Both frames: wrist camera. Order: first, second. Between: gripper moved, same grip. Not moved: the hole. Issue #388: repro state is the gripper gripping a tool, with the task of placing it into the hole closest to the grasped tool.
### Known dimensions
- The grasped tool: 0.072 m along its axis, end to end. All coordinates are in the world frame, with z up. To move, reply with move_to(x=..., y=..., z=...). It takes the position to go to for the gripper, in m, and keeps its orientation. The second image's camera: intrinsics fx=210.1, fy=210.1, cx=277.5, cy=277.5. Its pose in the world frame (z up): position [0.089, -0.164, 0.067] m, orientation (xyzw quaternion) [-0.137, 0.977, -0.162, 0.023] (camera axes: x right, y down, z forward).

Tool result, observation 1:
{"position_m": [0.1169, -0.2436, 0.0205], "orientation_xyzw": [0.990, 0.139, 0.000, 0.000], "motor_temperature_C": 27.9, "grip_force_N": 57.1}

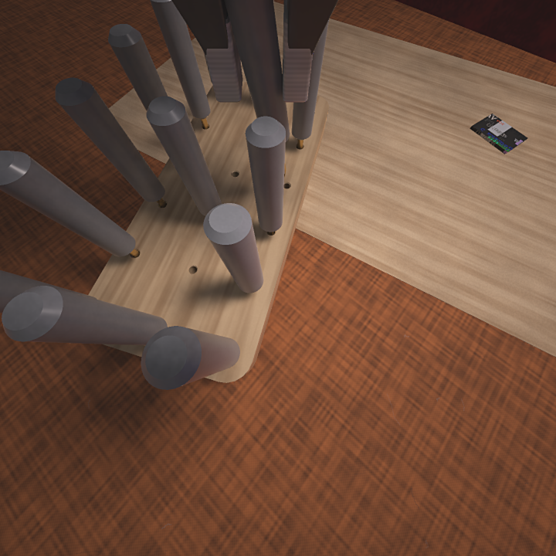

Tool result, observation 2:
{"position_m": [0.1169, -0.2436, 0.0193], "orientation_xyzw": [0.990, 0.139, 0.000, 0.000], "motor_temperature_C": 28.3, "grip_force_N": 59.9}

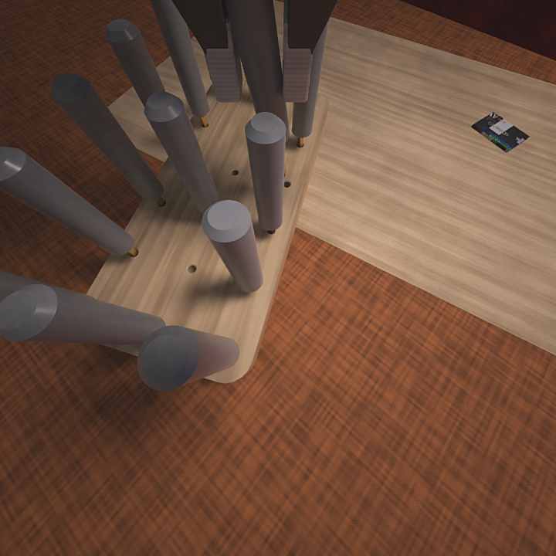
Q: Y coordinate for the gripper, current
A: -0.2436 m

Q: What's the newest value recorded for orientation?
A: [0.990, 0.139, 0.000, 0.000]

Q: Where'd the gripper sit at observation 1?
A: [0.1169, -0.2436, 0.0205]

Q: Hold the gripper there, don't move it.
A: move_to(x=0.1169, y=-0.2436, z=0.0193)
